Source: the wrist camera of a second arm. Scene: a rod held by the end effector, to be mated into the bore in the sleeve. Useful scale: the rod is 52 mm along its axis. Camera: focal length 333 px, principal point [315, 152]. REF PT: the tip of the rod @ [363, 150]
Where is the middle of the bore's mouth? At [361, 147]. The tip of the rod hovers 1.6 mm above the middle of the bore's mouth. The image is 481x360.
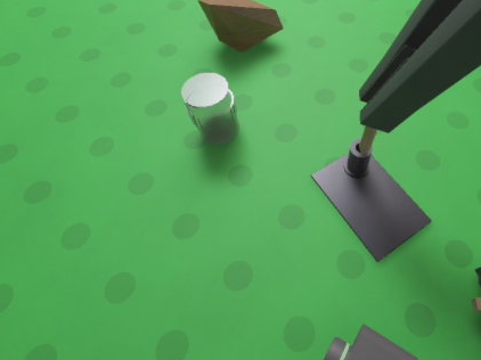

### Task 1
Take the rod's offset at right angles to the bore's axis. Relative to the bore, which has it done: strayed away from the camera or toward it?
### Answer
toward
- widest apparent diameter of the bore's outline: 12 px
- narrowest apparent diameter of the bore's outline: 10 px
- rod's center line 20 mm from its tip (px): [369, 132]
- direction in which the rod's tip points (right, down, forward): [-0.06, 0.53, 0.84]
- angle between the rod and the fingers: 19.8 degrees
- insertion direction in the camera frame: [-0.01, 0.54, 0.84]
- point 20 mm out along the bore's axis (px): [365, 130]
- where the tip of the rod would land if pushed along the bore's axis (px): [363, 151]
